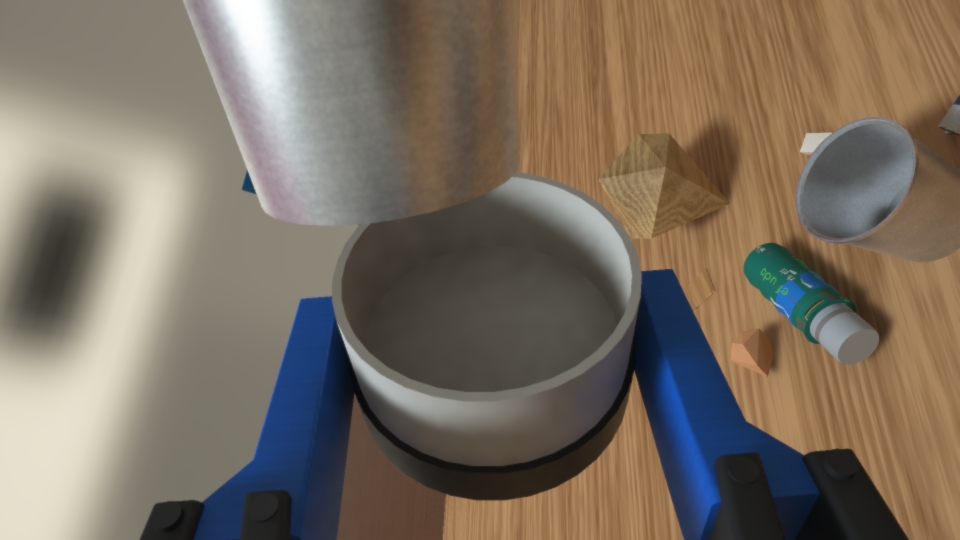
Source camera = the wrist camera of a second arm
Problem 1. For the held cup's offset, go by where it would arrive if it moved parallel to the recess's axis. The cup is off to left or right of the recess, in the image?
Left

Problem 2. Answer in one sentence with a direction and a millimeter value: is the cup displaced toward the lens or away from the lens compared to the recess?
It is displaced 8.2 mm away from the lens.

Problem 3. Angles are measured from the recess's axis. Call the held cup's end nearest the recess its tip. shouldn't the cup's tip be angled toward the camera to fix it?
no

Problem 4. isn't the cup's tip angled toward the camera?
yes
